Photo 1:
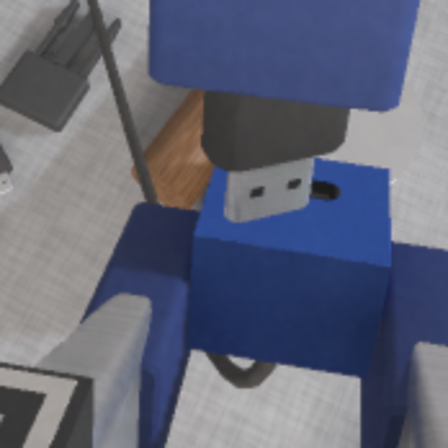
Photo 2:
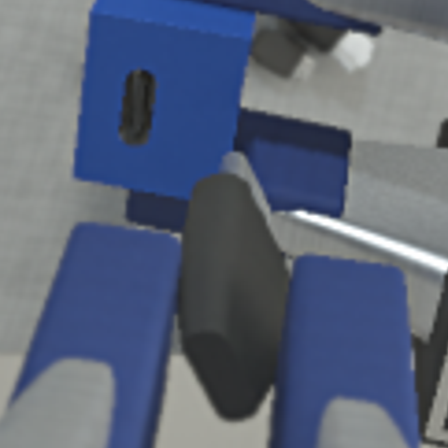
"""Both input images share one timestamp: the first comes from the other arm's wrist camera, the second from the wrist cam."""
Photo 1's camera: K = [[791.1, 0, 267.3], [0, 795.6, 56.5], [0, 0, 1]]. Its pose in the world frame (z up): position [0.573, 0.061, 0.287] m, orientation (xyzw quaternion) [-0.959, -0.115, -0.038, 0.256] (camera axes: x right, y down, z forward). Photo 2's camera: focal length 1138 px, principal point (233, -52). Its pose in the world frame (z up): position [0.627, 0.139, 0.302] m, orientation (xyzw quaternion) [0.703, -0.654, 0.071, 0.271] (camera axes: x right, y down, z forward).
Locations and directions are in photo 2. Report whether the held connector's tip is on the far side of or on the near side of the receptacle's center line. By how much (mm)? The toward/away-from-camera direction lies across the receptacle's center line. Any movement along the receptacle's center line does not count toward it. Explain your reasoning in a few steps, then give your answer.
Photo 2: tip at (246, 186), receptacle at (137, 108)
Photo 1: tip at (266, 208), receptacle at (300, 186)
Let g be the gap along the axis, d the offset away from photo 2's camera, and s the offset to the right in photo 2
s ≈ 12.2 mm
In photo 2 it looks 3.9 mm out along the axis: 0.52 g + 0.85 d - 0.09 s = 3.9
In photo 1 it looks -2.4 mm out along the axis: 0.79 g + 0.04 d - 0.61 s = -2.4
Solving: g = 6.3 mm, d = 2.0 mm
=> 2.0 mm to the far side

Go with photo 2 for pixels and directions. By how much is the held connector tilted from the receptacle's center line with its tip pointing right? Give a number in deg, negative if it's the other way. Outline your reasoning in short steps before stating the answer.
Tip at (246, 186)
20 mm back along its center line: (227, 326)
If it were straight, that would be at (227, 326)
The difference has a component of 0.0 px right
At about 12.46 px/mm, that's 0.0 / 12.46 = 0.0 mm
Its rear end leans asin(0.0 / 20) = 0° that way
=> 0

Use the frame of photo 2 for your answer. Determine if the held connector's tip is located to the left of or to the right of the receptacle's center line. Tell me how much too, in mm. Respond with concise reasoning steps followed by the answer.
Tip at (246, 186), receptacle at (137, 108)
Gap along the axis ≈ 6.2 mm
Pushed straight in, it lands at (251, 152)
Its miss has a component of 120.3 px right
Scale that way ≈ 9.87 px/mm
Offset = 120.3 / 9.87 = 12.2 mm
=> 12.2 mm right

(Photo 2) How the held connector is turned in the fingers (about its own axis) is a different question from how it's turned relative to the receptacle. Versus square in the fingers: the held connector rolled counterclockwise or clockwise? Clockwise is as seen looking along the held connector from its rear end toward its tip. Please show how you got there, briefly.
Across its tip, its midline runs from (234, 190) to (258, 182)
Square in the fingers, that would run from (233, 184) to (259, 188)
So it's rolled about 30° counterclockwise
=> counterclockwise

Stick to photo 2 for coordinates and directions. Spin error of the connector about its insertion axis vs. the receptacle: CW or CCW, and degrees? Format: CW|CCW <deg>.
CCW 32

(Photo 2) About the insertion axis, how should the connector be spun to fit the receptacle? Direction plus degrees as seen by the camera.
CW 32°

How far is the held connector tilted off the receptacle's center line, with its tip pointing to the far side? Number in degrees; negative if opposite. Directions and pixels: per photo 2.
0
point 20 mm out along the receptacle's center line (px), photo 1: (323, 22)
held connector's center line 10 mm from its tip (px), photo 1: (277, 117)
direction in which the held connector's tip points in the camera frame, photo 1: [-0.09, 0.87, 0.48]
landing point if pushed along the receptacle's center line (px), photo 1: (260, 259)

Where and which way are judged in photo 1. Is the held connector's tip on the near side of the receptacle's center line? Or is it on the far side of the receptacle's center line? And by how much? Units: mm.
12.0 mm to the near side

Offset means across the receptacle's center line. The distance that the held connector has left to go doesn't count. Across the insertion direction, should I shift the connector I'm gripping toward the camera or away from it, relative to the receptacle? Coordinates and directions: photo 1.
I should shift it away from the camera.
